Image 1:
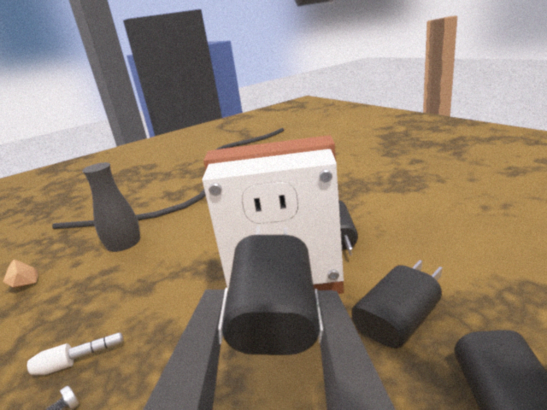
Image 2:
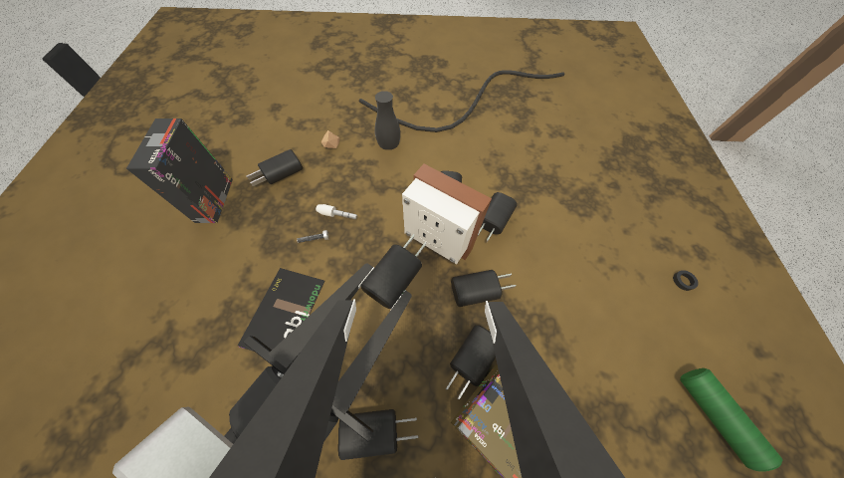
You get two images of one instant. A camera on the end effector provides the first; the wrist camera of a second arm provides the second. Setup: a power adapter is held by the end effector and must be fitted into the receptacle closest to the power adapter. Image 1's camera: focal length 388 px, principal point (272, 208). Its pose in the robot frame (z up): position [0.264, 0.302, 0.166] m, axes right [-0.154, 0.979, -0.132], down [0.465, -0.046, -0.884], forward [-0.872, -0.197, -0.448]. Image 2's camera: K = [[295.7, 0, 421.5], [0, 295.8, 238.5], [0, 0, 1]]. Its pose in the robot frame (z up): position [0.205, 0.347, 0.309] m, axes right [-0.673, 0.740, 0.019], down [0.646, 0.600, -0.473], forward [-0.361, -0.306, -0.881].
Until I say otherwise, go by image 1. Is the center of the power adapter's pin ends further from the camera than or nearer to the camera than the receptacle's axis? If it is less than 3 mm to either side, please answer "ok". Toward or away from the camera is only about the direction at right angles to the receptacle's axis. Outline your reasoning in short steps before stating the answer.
Image 1: leading end at (271, 232), receptacle at (270, 203)
Image 2: leading end at (419, 239), receptacle at (431, 221)
Let g be the gap along the axis, d the offset away from image 1's camera, and s the offset to the right in image 1
s ≈ 1.0 mm
In image 1 it looks 13.6 mm out along the axis: 0.44 g + 0.9 d - 0.01 s = 13.6
In image 2 it looks 19.3 mm out along the axis: 0.89 g + 0.46 d - 0.06 s = 19.3
Solving: g = 18.6 mm, d = 6.0 mm
Answer: further
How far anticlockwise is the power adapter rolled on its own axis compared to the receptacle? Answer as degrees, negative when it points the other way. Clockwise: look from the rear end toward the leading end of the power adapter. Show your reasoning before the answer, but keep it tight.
Across its leading end, its midline runs from (256, 232) to (286, 232)
Matched to the receptacle, that would run from (256, 234) to (286, 230)
So it's rolled about 8° clockwise
Answer: -8
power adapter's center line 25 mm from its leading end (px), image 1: (271, 263)
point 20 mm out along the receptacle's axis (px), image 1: (269, 222)
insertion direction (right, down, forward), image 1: [0.00, -0.45, 0.89]
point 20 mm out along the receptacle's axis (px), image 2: (418, 237)
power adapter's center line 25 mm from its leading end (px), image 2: (403, 260)
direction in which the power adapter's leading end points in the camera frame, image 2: [0.55, -0.73, 0.40]
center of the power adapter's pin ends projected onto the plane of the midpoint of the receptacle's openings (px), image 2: (430, 224)
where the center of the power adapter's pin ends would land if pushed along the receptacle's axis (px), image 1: (271, 213)
